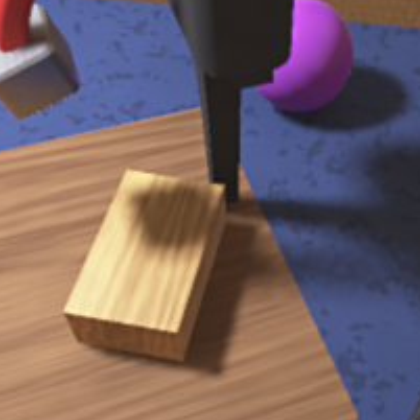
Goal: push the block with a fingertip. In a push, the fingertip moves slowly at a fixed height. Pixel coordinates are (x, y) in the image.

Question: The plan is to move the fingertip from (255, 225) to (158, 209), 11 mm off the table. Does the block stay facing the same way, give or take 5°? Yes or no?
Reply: No

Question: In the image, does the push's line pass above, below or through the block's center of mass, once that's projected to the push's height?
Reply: Above it

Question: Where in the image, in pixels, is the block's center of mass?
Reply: (153, 260)

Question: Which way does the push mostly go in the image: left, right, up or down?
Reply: left
